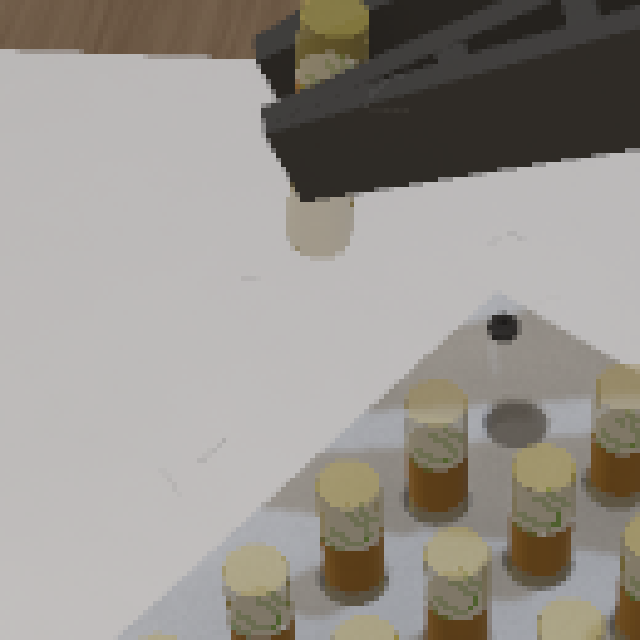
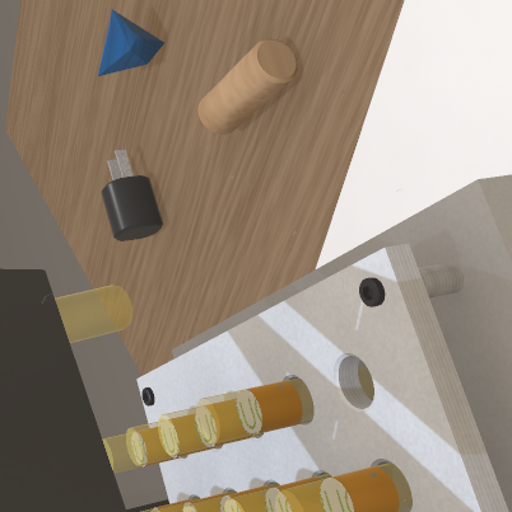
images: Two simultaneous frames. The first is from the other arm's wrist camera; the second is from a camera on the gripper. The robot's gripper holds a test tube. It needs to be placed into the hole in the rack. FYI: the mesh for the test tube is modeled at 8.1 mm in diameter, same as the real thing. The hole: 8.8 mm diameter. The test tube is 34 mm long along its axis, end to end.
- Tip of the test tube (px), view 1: (318, 238)
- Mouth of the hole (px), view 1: (517, 421)
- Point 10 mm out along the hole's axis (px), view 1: (518, 370)
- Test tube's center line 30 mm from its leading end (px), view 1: (333, 41)
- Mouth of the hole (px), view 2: (353, 382)
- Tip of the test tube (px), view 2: (121, 306)
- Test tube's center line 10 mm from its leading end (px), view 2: (71, 318)
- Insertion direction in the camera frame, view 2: [0.94, -0.13, 0.31]
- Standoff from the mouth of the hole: 30.6 mm
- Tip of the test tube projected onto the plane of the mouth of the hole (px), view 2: (270, 281)
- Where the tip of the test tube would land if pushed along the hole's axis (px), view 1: (331, 404)

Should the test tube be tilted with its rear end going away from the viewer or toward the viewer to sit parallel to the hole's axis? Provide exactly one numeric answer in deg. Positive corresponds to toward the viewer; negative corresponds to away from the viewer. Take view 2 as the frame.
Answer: -5

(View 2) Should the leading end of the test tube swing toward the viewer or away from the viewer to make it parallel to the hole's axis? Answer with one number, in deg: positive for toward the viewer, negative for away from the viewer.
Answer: 5

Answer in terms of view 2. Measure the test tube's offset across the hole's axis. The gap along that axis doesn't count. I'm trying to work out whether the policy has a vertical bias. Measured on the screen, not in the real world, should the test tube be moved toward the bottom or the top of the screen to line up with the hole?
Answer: Bottom

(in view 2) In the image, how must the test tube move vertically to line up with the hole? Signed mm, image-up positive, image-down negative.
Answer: -20.0 mm

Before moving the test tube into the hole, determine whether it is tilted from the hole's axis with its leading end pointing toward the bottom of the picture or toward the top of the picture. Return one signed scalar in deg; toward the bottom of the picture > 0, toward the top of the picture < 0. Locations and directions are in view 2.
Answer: -4

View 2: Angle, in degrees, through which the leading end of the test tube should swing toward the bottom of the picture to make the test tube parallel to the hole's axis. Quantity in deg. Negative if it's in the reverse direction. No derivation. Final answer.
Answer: 4

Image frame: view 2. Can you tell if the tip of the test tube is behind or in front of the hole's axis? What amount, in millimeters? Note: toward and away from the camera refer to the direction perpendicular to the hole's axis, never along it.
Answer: Behind, 16.7 mm

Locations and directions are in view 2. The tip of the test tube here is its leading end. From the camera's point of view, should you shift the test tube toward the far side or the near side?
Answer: The near side

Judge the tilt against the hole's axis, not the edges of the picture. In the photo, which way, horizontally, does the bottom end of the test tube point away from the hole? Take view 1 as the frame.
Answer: Left

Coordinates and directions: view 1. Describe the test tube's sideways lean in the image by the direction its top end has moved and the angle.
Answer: Right, 7°
